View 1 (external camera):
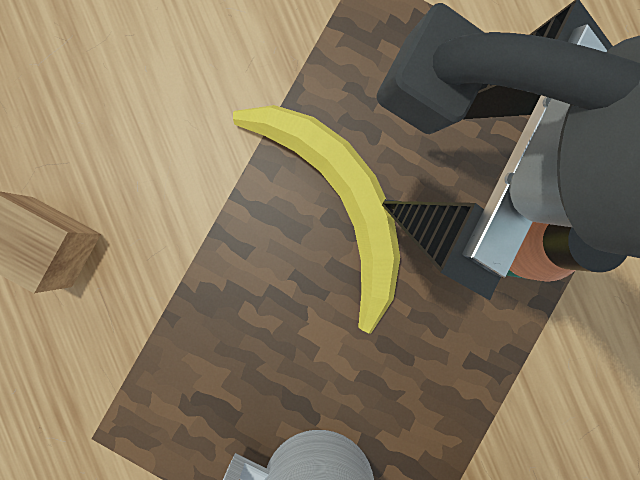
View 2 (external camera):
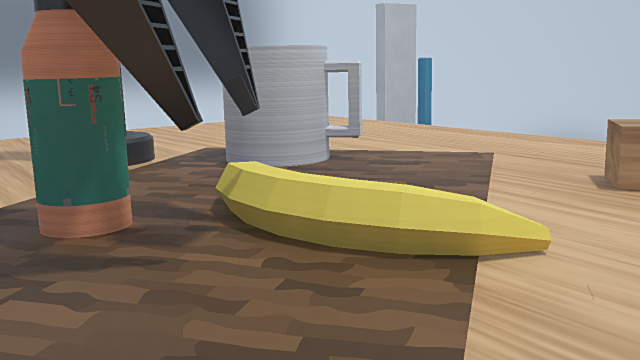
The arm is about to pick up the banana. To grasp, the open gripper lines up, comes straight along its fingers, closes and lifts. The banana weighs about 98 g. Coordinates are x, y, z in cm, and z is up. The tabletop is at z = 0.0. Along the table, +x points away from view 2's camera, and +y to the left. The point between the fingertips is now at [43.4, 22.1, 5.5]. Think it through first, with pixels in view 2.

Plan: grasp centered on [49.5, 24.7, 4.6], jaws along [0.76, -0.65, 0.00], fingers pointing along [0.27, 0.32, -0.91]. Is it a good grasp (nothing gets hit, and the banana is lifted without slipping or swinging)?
Open fingertips: [145, 132] and [235, 121]
Their height above the table: 4.6 cm
Way in: clear.
Between the pads: nothing. They close 2.7 cm short of it.
Answer: No
